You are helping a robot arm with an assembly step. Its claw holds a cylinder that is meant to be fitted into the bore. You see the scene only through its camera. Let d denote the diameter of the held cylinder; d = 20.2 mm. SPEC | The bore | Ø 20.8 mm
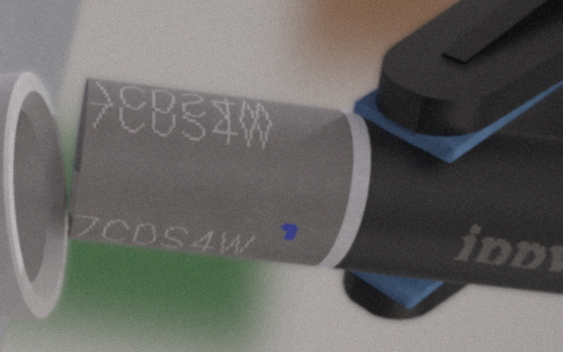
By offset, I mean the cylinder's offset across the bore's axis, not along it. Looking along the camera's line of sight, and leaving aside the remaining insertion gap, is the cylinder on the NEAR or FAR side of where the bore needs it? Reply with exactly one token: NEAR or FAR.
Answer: FAR
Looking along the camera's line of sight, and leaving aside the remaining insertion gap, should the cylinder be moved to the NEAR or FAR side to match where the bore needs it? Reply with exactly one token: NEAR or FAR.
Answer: NEAR
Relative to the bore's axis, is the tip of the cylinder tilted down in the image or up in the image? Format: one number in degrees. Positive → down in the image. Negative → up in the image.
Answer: -10
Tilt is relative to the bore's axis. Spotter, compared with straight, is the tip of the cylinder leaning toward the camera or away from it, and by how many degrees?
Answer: Toward the camera, 14°
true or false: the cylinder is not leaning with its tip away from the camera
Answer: true
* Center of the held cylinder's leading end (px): (77,159)
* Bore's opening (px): (42,196)
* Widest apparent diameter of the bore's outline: 175 px
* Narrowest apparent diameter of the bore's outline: 42 px
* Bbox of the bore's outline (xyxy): [18, 108, 61, 282]
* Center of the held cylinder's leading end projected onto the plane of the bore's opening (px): (52,160)
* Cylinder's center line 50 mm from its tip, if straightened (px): (507,133)
